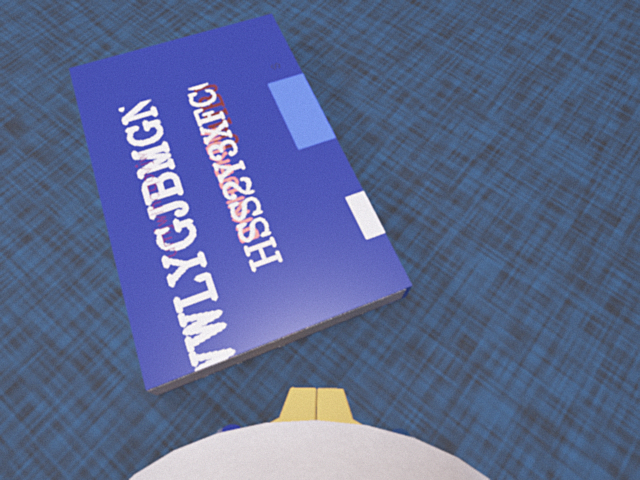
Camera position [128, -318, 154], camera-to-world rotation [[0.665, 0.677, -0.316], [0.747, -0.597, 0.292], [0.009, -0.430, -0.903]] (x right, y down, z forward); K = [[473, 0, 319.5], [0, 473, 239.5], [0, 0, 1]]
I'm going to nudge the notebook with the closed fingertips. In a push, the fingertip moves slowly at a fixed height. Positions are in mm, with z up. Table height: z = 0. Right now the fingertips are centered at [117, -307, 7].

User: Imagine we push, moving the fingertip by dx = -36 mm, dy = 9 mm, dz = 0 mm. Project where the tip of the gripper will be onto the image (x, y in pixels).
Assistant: [264, 298]

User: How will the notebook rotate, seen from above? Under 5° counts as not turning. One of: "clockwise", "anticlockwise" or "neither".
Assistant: neither

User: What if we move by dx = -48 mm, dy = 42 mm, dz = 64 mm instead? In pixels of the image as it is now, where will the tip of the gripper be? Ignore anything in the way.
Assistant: [315, 87]
